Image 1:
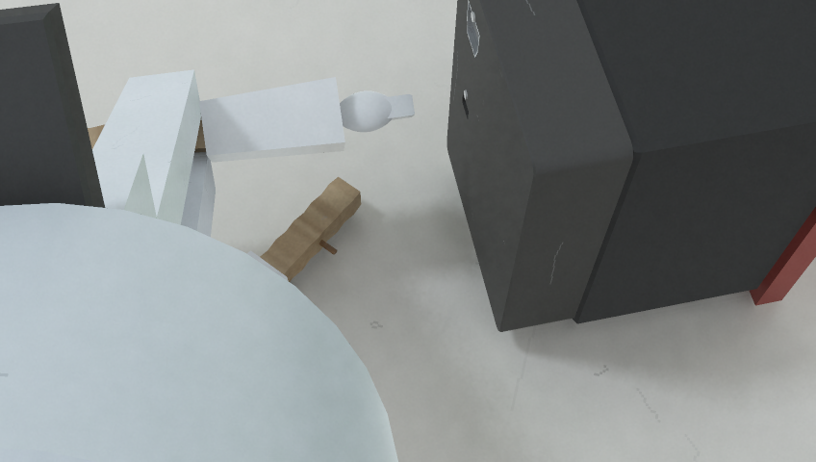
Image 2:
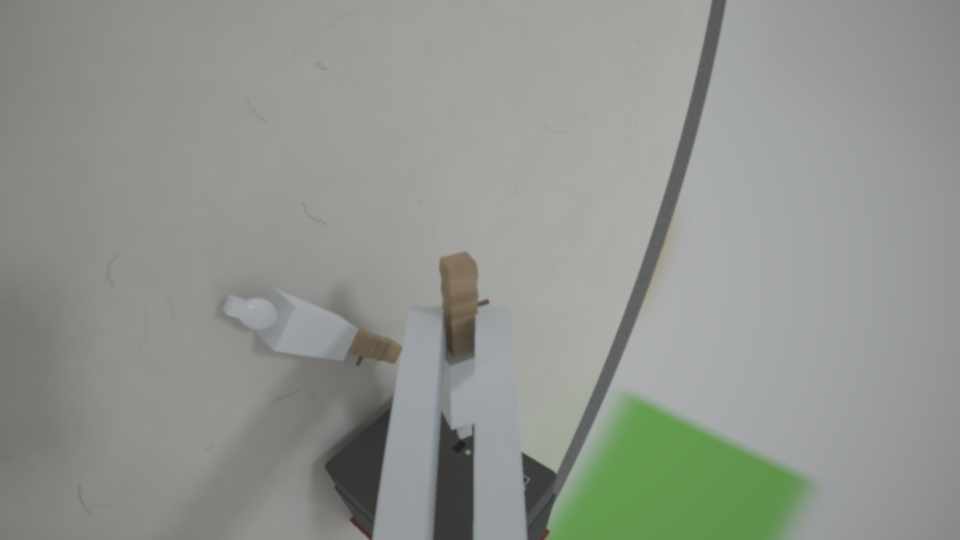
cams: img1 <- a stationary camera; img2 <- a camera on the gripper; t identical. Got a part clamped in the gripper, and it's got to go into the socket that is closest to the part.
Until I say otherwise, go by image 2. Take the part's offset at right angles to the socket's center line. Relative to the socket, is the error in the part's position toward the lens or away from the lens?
Toward the lens
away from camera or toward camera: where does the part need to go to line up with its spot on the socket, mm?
away from camera, 2.5 mm
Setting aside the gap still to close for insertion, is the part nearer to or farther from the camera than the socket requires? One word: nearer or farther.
nearer
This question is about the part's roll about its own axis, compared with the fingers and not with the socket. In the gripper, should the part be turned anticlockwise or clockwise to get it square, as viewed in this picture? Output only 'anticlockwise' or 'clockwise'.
clockwise
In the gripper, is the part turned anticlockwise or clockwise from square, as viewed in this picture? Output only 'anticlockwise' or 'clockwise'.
anticlockwise
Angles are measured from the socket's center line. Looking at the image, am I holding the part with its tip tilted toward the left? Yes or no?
Yes
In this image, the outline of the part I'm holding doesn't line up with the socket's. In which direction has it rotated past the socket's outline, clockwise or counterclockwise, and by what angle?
Clockwise, 25.9°.
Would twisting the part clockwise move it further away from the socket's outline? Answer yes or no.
Yes
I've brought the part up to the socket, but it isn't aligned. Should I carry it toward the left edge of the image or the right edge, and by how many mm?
The left edge, 2.6 mm
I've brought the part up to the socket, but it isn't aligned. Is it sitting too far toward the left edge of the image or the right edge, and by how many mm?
The right edge, 2.6 mm
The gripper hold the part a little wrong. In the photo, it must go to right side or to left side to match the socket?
Left side
